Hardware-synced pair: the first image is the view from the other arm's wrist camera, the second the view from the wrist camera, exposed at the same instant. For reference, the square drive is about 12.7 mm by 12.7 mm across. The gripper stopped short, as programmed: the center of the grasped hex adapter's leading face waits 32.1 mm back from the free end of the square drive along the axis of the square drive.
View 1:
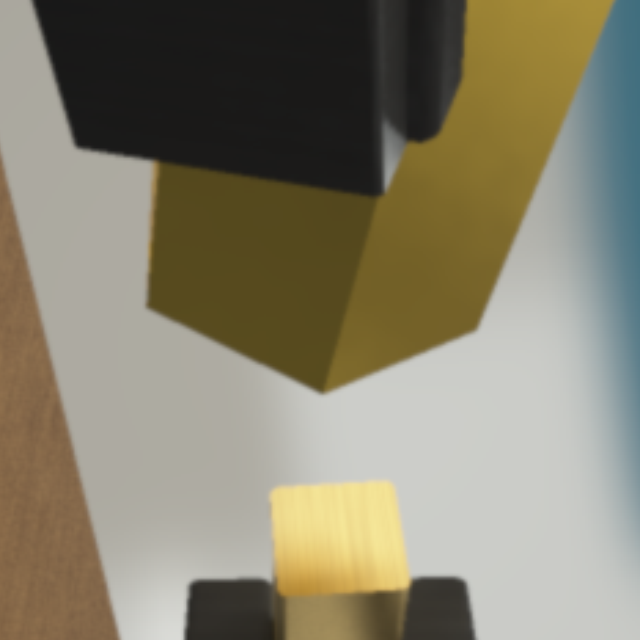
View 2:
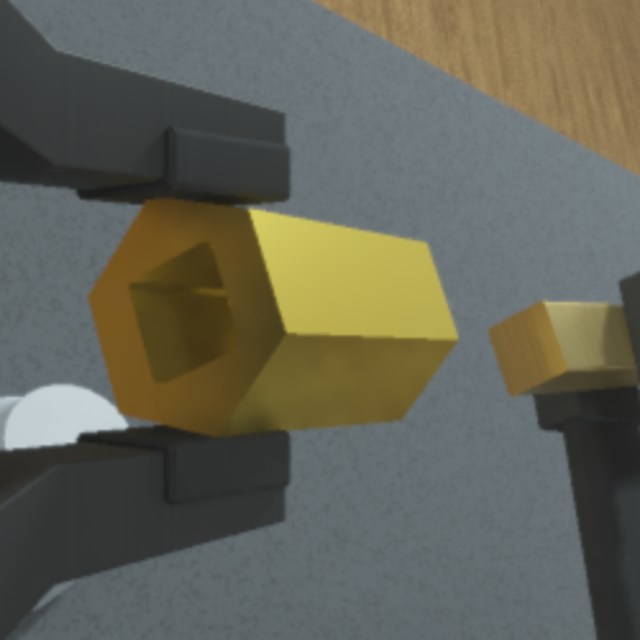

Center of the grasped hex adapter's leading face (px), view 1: [308, 255]
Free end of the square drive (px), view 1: [338, 536]
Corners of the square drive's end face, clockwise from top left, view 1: [270, 487], [393, 480], [411, 588], [278, 597]
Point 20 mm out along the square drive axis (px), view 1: [345, 403]
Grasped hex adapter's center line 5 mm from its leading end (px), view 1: [319, 207]
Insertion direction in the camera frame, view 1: [-0.01, 0.69, 0.73]
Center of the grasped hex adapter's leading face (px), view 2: [372, 324]
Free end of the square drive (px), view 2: [526, 349]
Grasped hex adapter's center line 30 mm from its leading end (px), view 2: [229, 316]
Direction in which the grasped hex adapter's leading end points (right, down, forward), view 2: [0.39, 0.04, 0.92]
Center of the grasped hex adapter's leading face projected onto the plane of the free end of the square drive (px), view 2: [503, 325]
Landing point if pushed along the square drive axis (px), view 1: [304, 492]

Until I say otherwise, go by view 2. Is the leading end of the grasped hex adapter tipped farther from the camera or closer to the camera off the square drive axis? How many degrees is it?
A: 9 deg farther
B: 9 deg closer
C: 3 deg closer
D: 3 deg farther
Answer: A

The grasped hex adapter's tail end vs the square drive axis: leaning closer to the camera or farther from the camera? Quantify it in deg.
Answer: Closer, 9 deg

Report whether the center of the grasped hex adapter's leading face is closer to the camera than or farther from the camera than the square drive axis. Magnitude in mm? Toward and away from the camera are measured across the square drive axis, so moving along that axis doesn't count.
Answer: Farther, 4.8 mm

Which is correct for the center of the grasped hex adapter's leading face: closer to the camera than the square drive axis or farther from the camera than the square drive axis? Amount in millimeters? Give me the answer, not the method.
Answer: Farther, 4.8 mm

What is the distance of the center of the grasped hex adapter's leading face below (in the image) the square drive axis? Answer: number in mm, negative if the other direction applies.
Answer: -4.0

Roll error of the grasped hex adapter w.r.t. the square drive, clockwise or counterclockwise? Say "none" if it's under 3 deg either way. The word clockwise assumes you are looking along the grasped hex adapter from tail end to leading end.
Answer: none

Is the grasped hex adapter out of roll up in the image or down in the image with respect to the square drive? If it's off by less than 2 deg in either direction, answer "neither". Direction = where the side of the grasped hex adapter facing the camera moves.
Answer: neither
